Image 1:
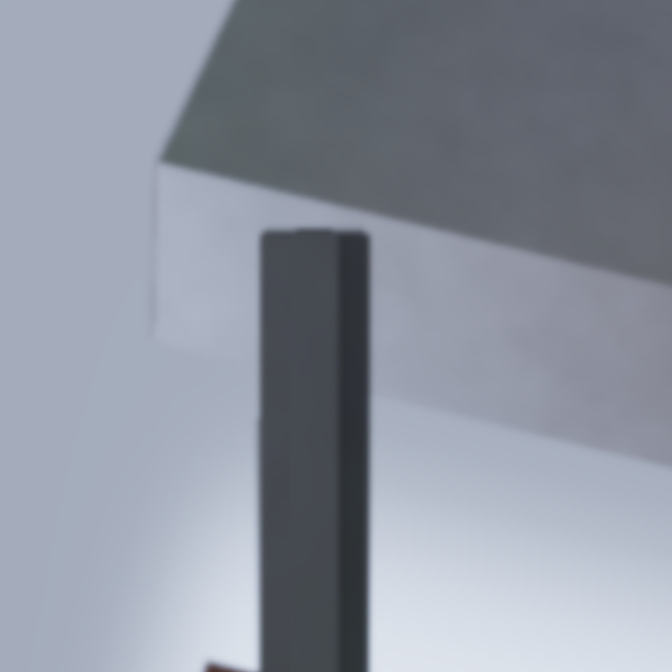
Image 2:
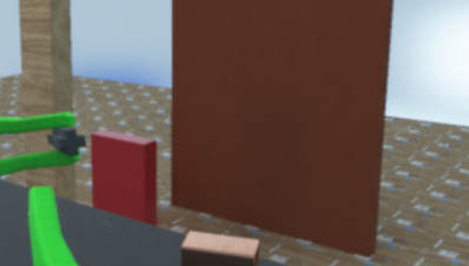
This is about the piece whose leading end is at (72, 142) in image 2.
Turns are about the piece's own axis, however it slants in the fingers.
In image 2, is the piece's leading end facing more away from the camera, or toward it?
toward
